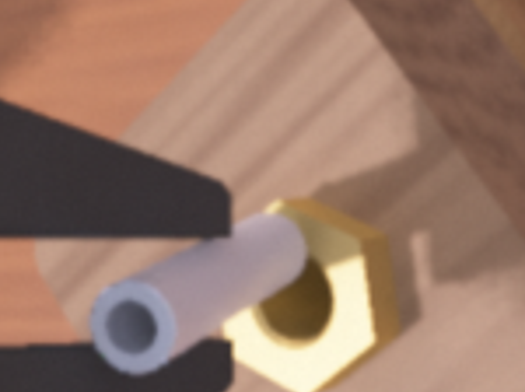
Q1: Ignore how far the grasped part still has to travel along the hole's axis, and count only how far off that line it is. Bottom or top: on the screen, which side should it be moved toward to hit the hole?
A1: bottom

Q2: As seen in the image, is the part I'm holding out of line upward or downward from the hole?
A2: upward

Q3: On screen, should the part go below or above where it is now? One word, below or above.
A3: below

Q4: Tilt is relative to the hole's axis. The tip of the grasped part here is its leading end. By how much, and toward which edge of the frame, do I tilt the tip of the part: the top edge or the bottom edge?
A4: 8° toward the bottom edge

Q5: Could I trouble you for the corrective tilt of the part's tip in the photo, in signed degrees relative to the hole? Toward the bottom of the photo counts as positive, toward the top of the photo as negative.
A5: +8°

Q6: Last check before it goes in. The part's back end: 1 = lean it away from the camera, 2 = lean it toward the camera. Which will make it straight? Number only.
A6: 1
